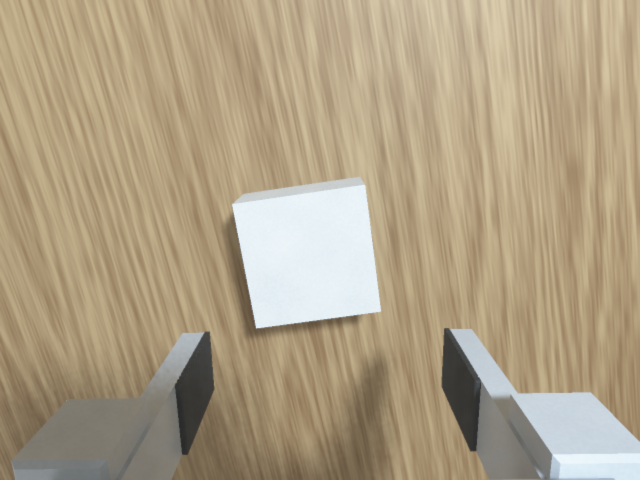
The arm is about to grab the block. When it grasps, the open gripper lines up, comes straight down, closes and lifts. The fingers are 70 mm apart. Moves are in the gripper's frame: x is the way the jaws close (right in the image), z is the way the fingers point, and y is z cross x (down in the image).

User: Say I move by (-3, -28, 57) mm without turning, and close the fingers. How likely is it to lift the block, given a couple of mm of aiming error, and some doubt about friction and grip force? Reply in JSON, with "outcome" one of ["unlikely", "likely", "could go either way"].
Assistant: {"outcome": "likely"}
